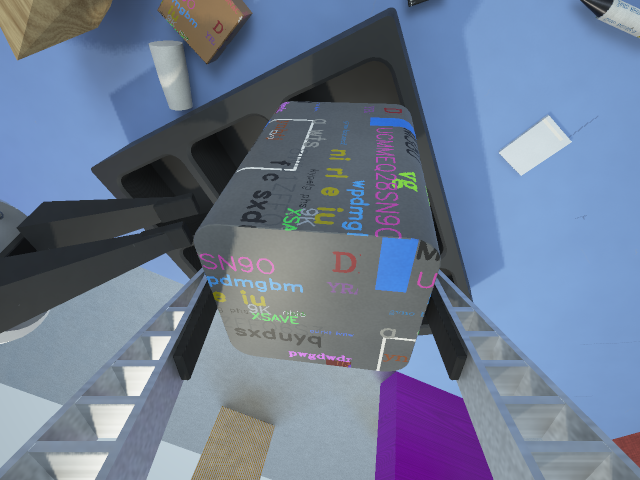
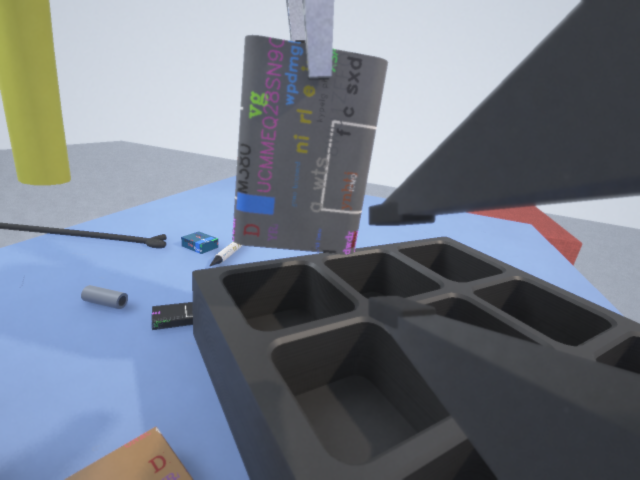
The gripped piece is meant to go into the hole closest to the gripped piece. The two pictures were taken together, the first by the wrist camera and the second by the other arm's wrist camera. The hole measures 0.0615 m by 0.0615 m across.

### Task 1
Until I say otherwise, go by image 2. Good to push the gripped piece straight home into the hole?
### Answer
No. Tilt the gripped piece's back end 4° toward the viewer, pivoting on its leading end. Twist it 24° anticlockwise, as seen from its back end. Then push it straight in.
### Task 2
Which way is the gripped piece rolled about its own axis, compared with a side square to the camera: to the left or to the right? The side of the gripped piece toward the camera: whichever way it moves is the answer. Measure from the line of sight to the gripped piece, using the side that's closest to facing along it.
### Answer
Right
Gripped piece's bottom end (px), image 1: x=340, y=166
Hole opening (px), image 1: x=349, y=137
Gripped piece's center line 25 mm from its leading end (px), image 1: x=335, y=195
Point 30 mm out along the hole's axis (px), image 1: x=341, y=161
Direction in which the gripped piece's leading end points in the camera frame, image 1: [0.13, -0.66, 0.74]
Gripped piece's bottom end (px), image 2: x=292, y=231
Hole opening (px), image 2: x=287, y=289
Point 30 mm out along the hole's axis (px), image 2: x=291, y=240
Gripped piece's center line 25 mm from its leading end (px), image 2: x=298, y=185
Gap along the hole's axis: 35 mm
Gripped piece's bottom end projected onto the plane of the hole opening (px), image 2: x=287, y=288
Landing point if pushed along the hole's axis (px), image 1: x=350, y=137
